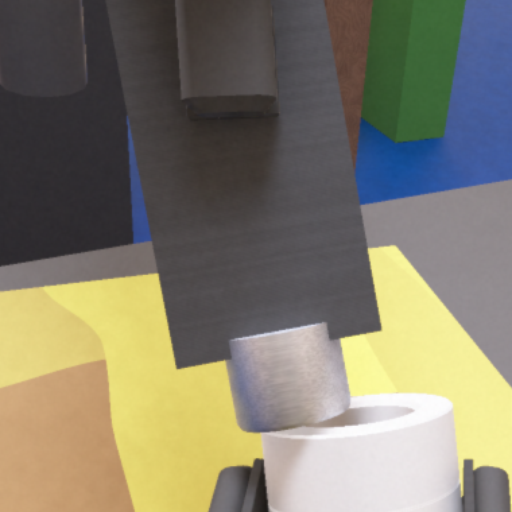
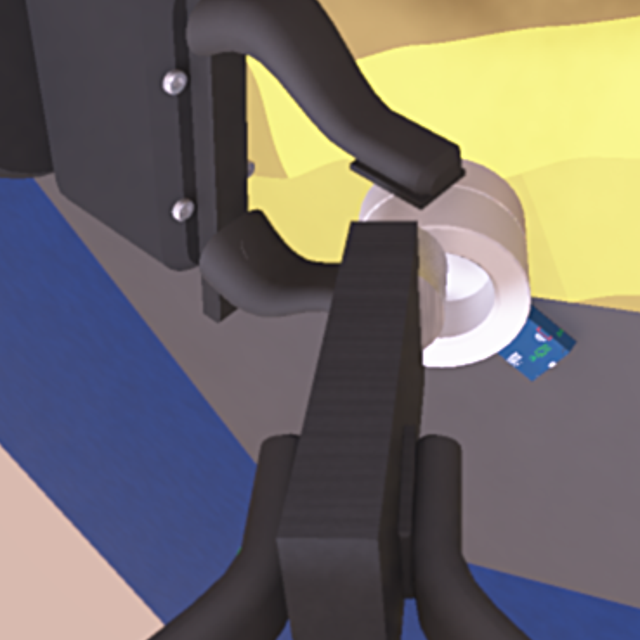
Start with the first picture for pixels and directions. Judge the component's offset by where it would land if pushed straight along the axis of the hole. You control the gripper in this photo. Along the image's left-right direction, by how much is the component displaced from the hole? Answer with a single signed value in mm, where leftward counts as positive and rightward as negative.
+10 mm
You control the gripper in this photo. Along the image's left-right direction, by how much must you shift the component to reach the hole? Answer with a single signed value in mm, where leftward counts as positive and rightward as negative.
-10 mm
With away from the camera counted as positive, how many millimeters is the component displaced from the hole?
-7 mm
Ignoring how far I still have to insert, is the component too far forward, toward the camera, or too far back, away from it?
It's too far forward.
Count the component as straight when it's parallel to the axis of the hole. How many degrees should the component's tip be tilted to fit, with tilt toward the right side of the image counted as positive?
-4°
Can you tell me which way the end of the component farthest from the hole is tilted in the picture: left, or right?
Left
